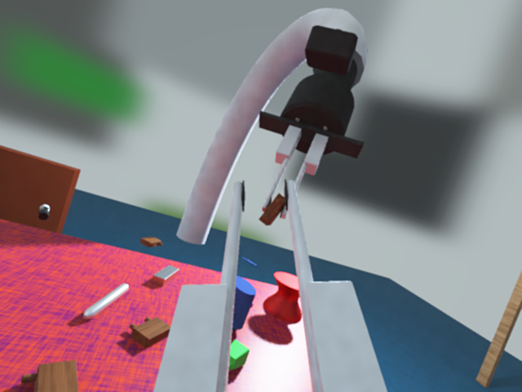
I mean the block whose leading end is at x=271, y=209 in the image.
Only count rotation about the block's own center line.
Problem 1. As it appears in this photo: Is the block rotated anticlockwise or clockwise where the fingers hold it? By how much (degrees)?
17.8° clockwise

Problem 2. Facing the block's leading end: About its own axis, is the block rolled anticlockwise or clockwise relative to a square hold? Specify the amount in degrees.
17.8° clockwise

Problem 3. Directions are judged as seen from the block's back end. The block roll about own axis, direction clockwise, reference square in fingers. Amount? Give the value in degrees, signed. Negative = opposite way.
-17.8
